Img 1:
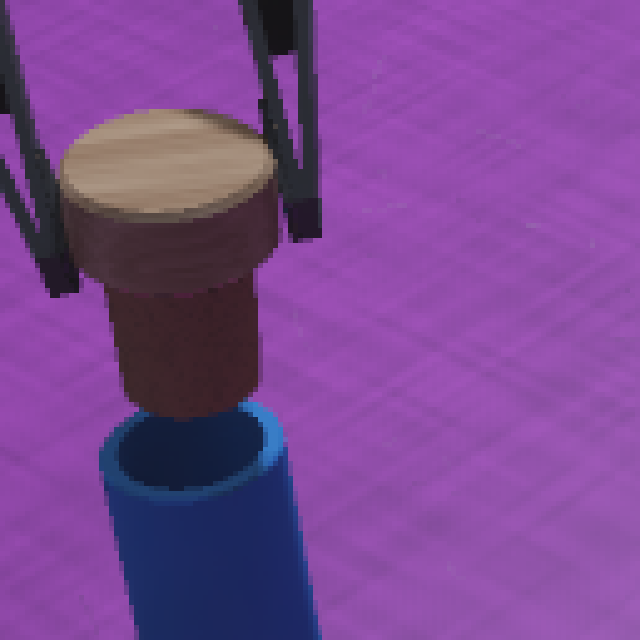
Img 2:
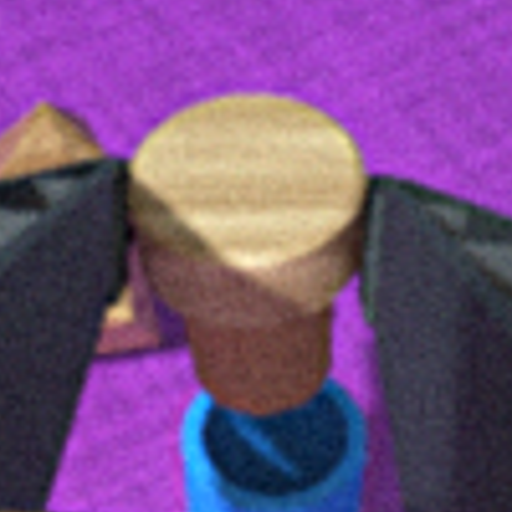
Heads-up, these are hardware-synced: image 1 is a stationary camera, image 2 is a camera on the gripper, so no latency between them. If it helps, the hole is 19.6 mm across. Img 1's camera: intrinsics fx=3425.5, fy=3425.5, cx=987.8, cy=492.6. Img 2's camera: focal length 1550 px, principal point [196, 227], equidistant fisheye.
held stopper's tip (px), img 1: [192, 378]
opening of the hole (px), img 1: [191, 445]
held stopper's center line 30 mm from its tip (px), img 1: [168, 182]
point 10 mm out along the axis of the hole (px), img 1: [179, 384]
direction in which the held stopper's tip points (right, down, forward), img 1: [-0.04, 0.80, 0.60]
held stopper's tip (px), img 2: [262, 356]
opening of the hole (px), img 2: [274, 433]
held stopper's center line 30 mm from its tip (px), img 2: [246, 191]
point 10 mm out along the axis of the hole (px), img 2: [275, 388]
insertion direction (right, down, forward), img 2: [0.03, 0.67, 0.74]
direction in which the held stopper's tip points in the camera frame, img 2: [0.09, 0.67, 0.73]
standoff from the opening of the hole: 12.7 mm
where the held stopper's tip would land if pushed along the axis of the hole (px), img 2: [262, 414]
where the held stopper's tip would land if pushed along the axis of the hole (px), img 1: [207, 455]
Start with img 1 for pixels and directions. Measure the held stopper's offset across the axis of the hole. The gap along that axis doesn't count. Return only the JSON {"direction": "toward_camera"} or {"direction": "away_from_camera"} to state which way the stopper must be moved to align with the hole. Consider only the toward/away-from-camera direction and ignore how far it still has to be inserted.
{"direction": "away_from_camera"}
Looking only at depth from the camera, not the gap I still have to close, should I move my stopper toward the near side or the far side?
Toward the far side.
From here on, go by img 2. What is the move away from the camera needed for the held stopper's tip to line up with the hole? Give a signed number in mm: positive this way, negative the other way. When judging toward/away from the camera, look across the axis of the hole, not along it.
-3.0
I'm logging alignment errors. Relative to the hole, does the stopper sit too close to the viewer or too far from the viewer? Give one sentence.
It sits too far from the viewer.
